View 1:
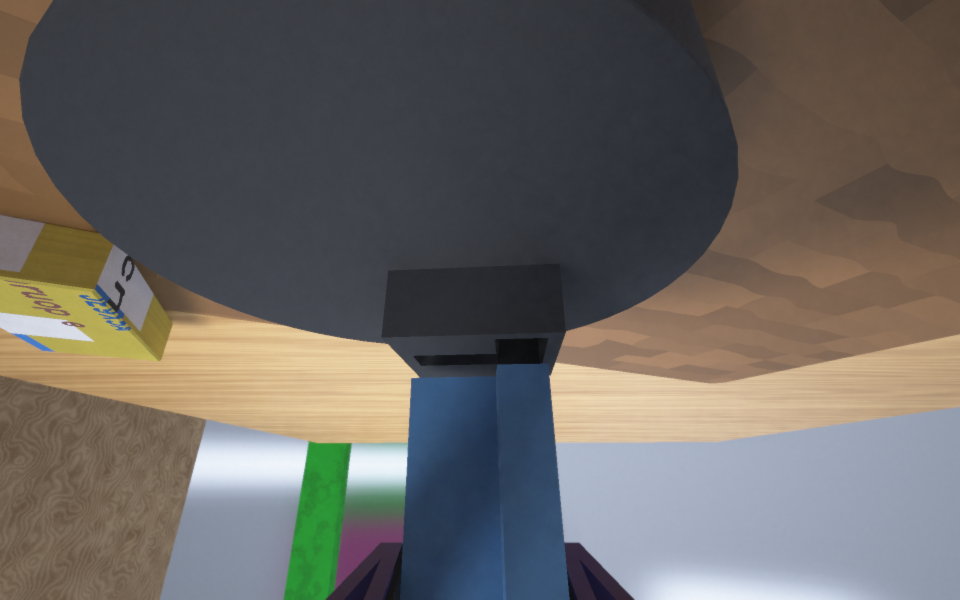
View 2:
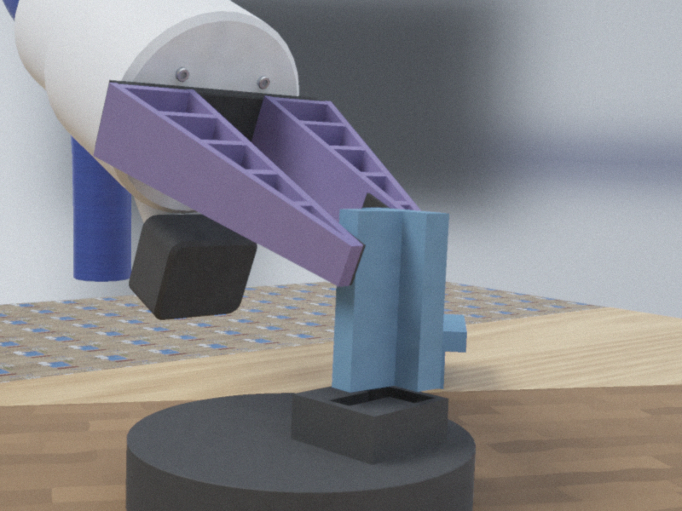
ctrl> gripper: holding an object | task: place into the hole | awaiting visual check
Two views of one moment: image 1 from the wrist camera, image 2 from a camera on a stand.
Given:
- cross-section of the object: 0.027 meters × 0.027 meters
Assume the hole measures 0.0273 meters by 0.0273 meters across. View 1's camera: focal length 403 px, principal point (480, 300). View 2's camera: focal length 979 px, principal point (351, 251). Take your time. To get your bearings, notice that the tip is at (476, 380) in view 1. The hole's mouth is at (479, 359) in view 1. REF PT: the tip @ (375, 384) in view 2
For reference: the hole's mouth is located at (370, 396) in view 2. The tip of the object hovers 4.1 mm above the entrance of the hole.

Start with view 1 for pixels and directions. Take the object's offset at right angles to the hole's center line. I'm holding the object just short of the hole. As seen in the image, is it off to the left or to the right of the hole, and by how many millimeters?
To the left, 0.7 mm
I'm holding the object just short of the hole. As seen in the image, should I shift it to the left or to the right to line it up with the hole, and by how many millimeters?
To the right, 0.7 mm
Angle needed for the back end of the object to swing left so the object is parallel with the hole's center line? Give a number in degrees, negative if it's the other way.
1
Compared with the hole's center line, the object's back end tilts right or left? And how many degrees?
1° right
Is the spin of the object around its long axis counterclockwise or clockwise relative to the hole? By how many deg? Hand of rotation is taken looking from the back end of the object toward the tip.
5° clockwise
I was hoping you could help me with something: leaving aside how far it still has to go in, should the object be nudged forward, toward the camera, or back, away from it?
forward
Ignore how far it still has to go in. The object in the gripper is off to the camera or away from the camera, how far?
Away from the camera, 2.4 mm.
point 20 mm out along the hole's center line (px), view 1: (479, 459)
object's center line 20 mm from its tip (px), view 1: (478, 482)
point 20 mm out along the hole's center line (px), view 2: (373, 329)
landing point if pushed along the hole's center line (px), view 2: (374, 398)
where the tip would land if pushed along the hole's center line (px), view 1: (476, 362)
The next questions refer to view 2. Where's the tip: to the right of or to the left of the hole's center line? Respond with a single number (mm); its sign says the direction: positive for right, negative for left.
1.2
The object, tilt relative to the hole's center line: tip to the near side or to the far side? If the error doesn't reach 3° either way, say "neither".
neither
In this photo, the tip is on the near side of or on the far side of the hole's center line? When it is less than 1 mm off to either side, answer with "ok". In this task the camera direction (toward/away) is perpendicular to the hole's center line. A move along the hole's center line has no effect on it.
near side
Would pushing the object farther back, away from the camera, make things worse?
No
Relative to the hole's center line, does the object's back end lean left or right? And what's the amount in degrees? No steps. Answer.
1° right
